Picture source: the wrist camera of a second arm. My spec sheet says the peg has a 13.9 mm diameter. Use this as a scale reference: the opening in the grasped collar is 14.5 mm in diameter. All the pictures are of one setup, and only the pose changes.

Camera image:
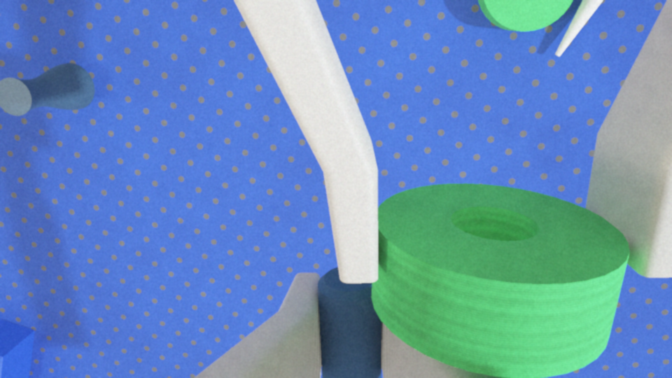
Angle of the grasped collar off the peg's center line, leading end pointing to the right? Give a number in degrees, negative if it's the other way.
-3
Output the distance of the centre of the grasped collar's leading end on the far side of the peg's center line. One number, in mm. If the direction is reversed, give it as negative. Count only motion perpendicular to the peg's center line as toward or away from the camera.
-12.4
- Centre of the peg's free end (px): [349, 277]
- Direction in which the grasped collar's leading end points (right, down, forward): [-0.02, 0.94, 0.34]

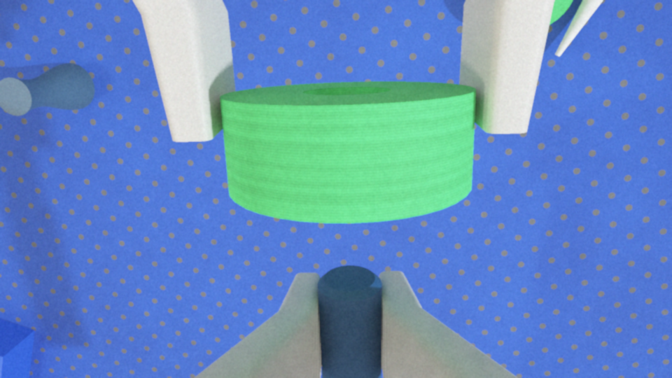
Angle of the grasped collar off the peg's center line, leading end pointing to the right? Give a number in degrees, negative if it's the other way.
0
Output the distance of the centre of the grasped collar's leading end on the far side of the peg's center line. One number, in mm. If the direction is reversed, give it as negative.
-13.6
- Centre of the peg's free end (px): [349, 277]
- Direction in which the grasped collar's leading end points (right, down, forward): [0.03, 0.96, 0.28]

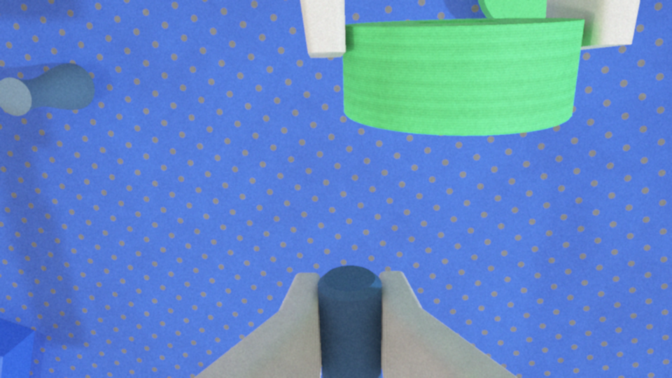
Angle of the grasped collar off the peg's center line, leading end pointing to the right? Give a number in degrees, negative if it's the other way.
0
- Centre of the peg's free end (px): [349, 277]
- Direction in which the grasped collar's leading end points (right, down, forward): [0.03, 0.94, 0.34]
